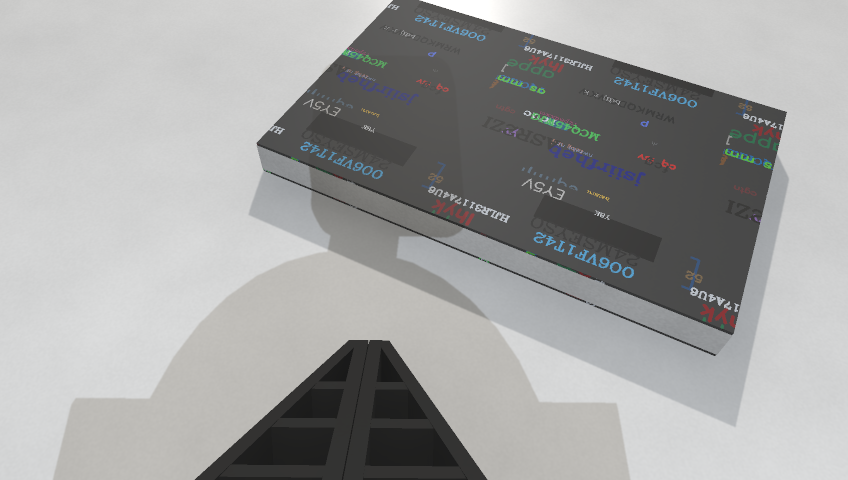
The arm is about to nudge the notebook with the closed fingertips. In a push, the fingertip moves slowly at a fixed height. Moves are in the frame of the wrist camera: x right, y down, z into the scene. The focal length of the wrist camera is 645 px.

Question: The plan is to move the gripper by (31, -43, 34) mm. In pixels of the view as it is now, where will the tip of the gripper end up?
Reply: (494, 185)

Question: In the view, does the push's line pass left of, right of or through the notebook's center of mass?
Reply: Through it

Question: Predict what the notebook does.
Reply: It slides along with almost no turn.
